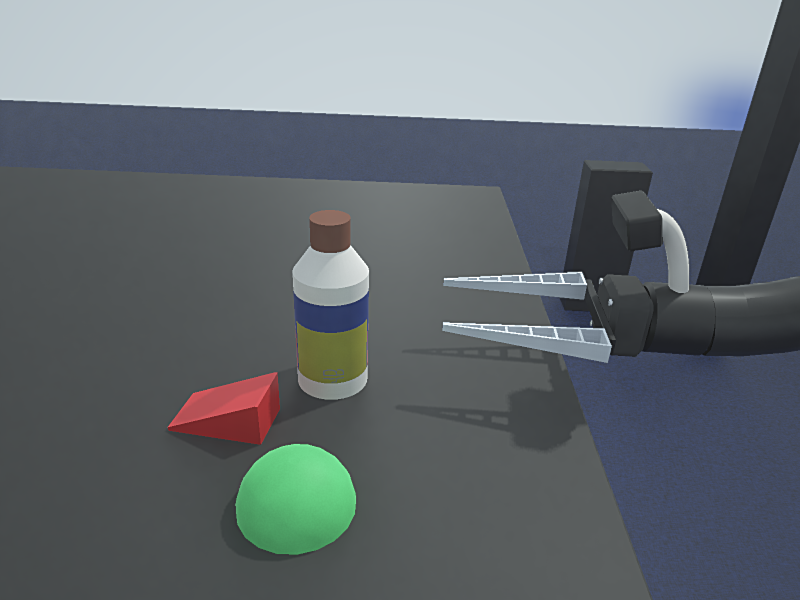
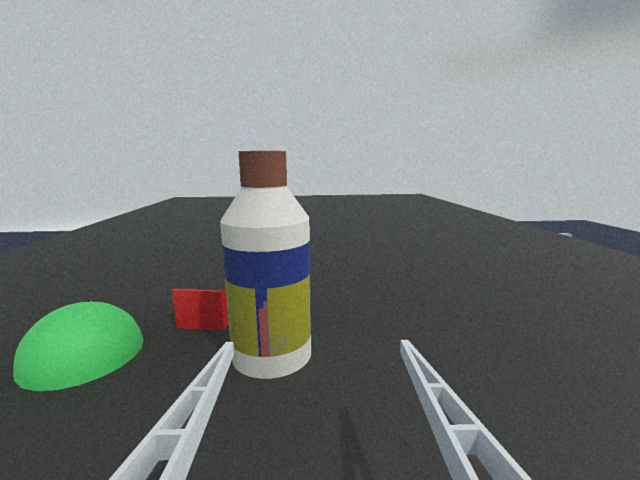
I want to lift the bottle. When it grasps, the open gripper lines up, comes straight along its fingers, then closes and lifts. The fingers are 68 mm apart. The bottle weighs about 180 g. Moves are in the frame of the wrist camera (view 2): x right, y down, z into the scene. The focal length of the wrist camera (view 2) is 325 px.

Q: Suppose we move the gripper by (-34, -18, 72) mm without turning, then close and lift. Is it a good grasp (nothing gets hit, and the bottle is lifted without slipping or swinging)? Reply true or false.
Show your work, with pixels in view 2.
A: Open fingertips: (210, 281) and (318, 280)
Their height above the table: 57 mm
Way in: clear.
The fingers overlap it by 19 mm from their tips.
Width at the pads: 50 mm
Once gripped, the pads press on it about 20° from head-on.
Weight: about 180 g
Center of mass: (268, 275)
The pads can hold that.
Answer: true

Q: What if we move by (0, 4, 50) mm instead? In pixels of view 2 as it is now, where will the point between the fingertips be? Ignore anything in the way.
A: (318, 324)

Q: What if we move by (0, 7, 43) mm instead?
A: (317, 333)

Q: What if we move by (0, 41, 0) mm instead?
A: (317, 446)

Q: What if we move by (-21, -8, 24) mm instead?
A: (274, 314)
